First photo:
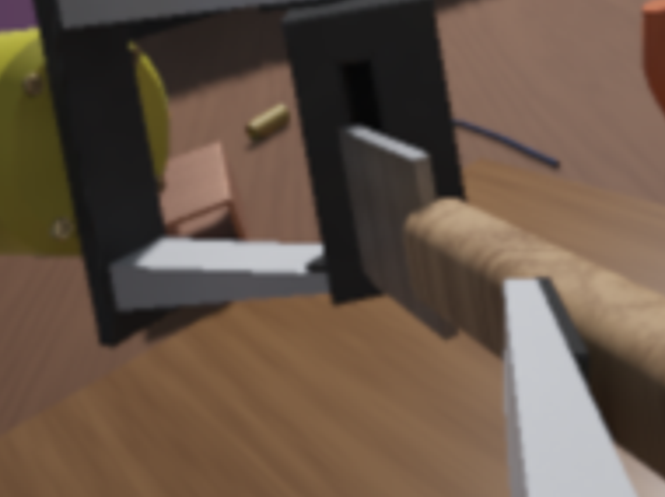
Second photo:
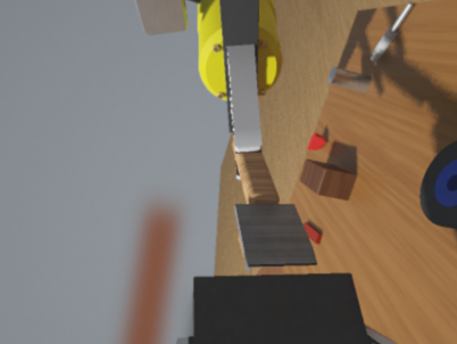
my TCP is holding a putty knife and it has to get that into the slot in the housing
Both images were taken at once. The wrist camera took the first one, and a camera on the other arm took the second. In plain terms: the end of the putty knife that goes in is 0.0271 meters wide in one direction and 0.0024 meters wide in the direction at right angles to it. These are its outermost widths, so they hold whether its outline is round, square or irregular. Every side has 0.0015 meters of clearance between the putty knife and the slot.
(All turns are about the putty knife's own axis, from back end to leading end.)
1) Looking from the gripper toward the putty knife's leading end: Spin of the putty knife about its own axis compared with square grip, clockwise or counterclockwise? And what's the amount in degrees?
Counterclockwise, 10 deg
